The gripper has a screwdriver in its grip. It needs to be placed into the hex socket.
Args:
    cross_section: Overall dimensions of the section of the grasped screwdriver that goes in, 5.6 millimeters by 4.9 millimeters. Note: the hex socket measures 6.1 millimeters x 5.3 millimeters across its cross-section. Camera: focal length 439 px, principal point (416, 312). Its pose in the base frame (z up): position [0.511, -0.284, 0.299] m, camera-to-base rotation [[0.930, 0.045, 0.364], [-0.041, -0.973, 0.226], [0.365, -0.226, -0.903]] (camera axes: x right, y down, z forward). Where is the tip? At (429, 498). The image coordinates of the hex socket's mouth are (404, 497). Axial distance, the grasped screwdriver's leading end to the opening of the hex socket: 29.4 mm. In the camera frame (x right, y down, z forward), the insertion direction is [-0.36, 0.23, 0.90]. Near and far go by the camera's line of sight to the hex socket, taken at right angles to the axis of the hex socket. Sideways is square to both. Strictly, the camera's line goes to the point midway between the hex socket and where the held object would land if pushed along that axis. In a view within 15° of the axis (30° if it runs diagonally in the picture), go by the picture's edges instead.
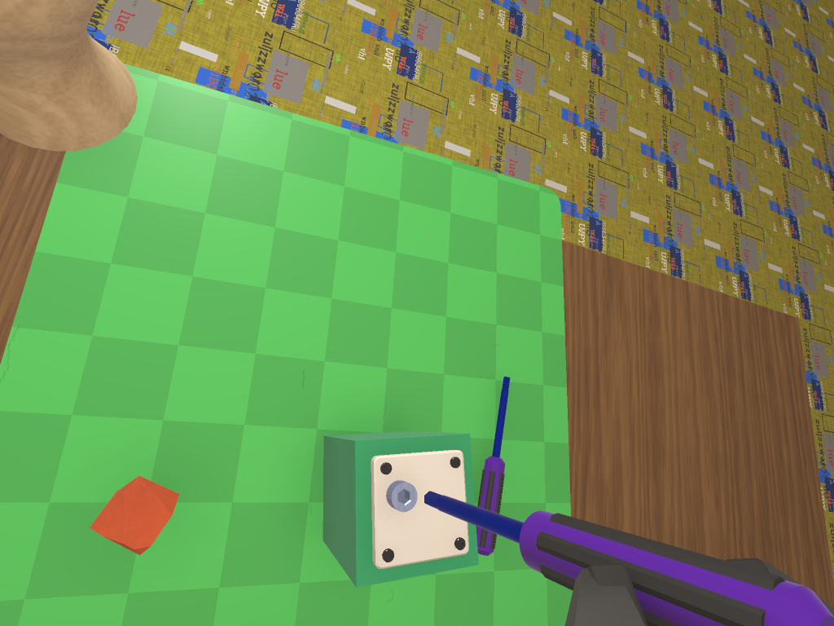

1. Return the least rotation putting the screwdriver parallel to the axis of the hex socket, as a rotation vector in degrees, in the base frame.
[-2, -5, 0]

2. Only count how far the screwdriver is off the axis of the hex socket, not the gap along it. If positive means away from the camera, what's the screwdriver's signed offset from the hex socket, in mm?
-1.8 mm

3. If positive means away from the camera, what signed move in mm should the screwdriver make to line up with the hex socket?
+1.8 mm

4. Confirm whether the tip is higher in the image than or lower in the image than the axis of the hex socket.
Higher

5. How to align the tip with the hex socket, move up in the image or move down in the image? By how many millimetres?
3.3 mm down

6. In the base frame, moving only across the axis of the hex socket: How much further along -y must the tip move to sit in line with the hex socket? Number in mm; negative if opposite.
3.8

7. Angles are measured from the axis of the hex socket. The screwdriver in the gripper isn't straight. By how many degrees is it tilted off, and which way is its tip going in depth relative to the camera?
5.6°, tip toward the camera

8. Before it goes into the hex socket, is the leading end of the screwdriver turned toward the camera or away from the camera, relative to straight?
toward

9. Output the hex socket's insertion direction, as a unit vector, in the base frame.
[0.00, 0.00, -1.00]

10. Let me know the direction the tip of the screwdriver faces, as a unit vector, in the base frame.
[-0.09, 0.03, -1.00]
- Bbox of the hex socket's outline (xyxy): [399, 490, 410, 503]
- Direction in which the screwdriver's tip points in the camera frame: [-0.45, 0.19, 0.87]
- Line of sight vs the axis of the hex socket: 21.6 deg
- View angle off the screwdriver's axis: 30.0 deg
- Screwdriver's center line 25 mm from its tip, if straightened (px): (458, 509)
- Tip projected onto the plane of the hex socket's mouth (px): (404, 488)
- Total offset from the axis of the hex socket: 3.8 mm
